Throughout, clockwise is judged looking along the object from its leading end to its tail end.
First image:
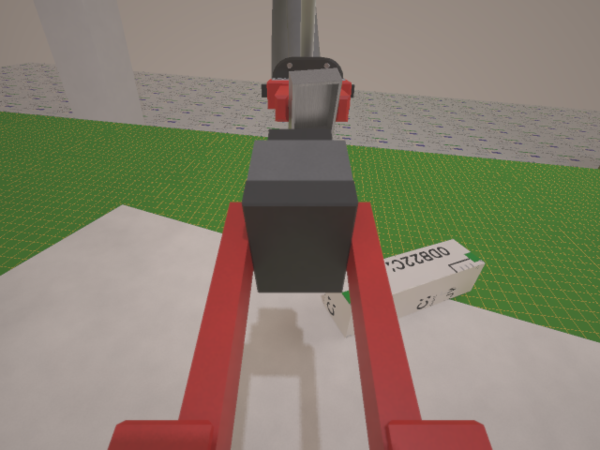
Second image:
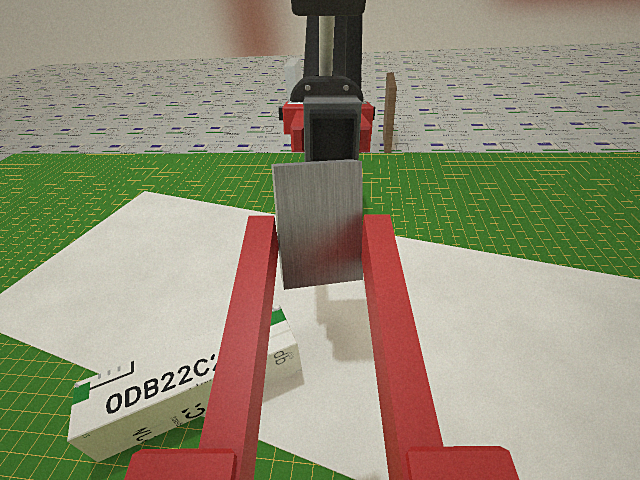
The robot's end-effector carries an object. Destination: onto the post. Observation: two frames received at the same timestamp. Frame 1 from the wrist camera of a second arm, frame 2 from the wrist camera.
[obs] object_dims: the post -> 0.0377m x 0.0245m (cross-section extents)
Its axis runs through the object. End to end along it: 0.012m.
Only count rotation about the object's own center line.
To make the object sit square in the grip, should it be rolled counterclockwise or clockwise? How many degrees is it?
Counterclockwise, 2°

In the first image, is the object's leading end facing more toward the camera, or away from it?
Toward
